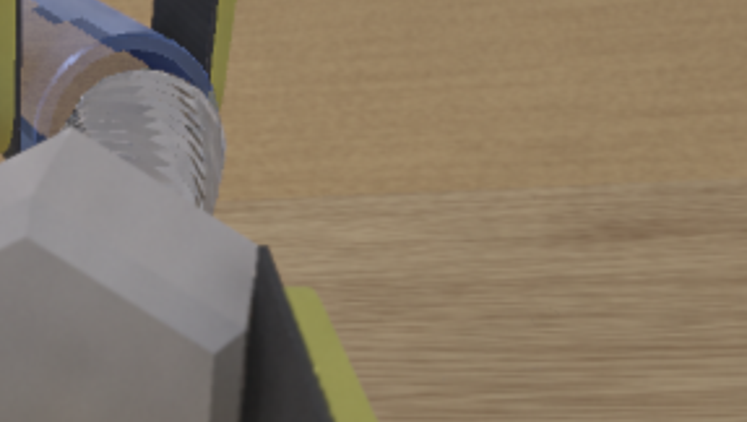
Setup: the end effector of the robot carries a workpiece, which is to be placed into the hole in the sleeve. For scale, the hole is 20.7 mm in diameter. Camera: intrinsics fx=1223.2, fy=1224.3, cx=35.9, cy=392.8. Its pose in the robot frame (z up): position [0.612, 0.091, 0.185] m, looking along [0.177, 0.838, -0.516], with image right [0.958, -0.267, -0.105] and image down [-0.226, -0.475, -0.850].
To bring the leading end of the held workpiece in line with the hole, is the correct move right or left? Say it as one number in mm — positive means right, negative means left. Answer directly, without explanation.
0.0
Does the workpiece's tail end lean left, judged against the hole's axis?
yes
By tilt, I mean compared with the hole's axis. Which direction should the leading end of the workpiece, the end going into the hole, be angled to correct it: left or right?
left
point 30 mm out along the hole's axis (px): (222, 208)
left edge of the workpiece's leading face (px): (71, 140)
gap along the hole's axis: 6.2 mm
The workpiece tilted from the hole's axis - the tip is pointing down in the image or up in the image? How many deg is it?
3° up
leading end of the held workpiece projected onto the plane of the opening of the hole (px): (128, 134)
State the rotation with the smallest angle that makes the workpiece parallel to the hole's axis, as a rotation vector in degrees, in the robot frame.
[0, 1, 28]
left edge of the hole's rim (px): (49, 139)
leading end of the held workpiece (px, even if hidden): (145, 147)
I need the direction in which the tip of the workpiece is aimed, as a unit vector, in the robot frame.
[0.46, 0.88, -0.03]
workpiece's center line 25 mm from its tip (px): (112, 226)
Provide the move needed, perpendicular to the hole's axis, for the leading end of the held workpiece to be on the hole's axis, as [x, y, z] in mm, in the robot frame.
[0.0, 0.0, 0.0]
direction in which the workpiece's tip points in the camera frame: [0.21, -0.50, 0.84]
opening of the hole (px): (128, 133)
